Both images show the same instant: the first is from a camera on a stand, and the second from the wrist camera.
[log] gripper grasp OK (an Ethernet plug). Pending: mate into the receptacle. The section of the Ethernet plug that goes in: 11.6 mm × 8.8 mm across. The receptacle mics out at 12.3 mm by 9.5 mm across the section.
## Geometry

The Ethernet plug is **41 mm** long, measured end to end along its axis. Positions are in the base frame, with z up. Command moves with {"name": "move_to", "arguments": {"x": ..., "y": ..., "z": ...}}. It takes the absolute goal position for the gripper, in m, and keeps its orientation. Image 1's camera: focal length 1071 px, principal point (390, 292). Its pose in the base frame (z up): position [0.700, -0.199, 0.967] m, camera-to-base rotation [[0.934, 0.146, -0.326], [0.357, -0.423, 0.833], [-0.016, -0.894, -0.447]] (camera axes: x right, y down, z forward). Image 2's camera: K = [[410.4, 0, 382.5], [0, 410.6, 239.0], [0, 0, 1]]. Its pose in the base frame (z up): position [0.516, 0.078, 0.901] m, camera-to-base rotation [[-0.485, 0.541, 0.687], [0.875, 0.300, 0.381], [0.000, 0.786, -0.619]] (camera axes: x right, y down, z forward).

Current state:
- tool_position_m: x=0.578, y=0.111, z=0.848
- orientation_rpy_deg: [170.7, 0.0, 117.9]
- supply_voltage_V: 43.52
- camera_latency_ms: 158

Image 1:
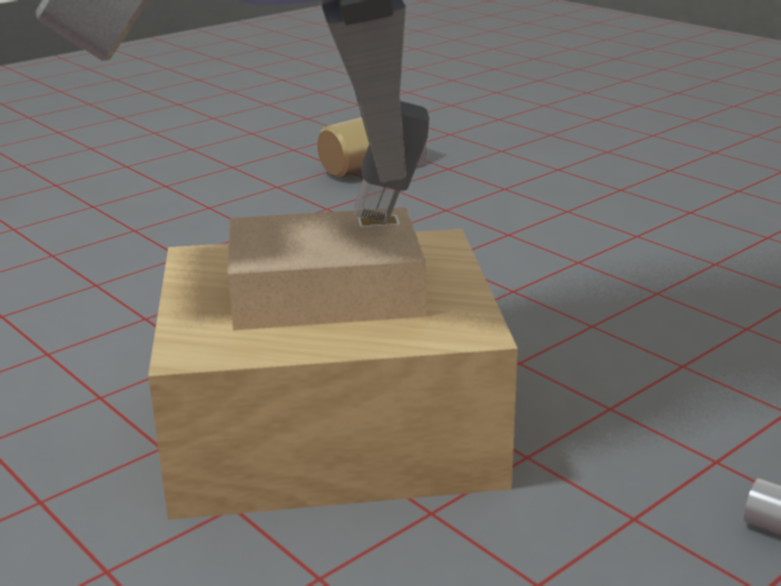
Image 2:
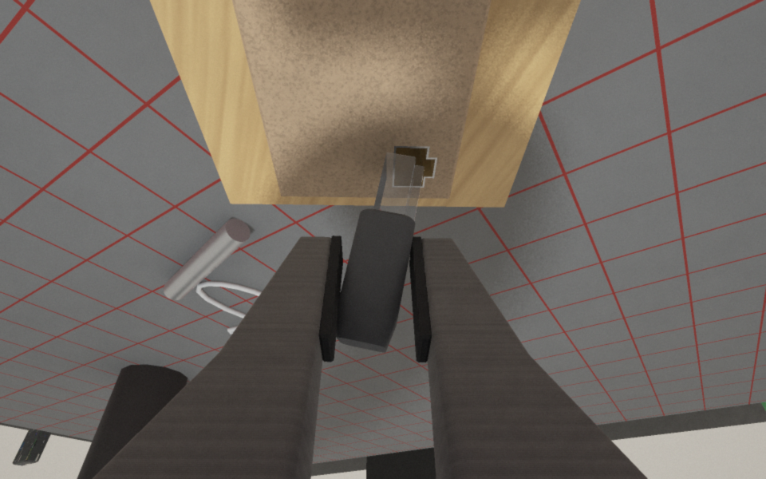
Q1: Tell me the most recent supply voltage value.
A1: 43.52 V

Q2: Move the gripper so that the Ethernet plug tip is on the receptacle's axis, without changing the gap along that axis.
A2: {"name": "move_to", "arguments": {"x": 0.579, "y": 0.115, "z": 0.848}}

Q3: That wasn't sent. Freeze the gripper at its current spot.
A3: {"name": "move_to", "arguments": {"x": 0.578, "y": 0.111, "z": 0.848}}
